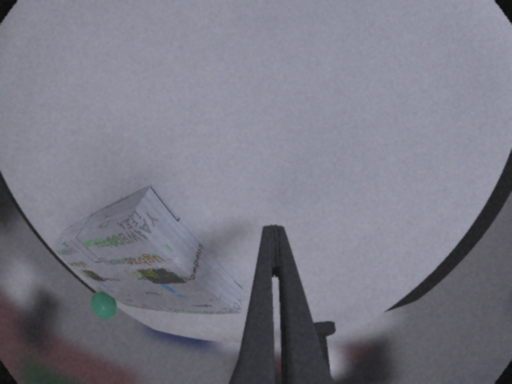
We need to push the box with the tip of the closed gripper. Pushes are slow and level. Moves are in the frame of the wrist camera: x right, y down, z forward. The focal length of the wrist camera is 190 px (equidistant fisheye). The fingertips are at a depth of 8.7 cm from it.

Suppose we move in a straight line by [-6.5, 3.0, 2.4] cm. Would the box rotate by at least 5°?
No.

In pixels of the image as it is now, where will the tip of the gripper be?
[170, 264]

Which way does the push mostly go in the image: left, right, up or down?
left

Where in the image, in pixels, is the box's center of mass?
[130, 272]

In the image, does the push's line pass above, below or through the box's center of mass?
Through it

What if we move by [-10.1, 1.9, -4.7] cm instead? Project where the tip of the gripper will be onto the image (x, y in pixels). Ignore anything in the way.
[46, 275]

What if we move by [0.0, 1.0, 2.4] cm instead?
[269, 238]
